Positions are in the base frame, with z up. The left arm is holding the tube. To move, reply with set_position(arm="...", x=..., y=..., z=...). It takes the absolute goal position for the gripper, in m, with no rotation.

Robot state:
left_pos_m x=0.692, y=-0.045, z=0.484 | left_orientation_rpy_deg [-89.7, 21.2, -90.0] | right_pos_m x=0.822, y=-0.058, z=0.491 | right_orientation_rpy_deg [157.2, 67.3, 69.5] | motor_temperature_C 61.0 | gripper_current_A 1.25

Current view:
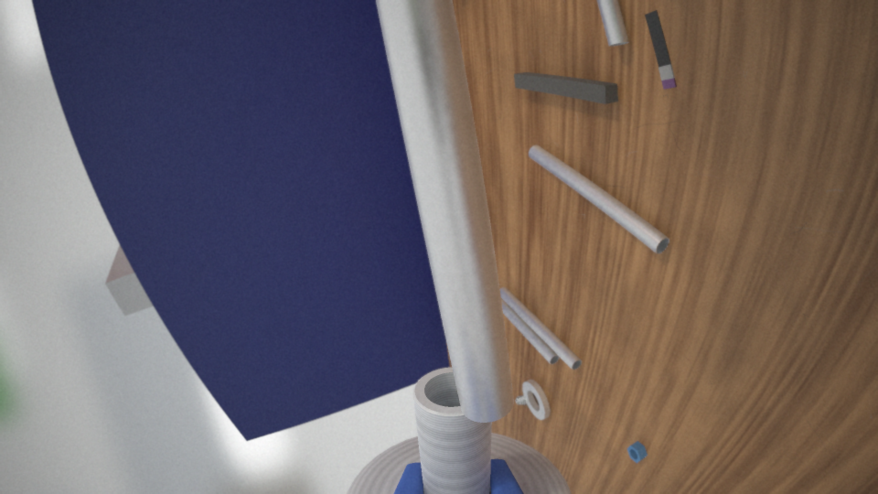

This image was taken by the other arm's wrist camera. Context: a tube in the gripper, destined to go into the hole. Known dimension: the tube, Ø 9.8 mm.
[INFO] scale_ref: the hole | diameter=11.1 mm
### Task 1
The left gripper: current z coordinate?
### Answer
0.484
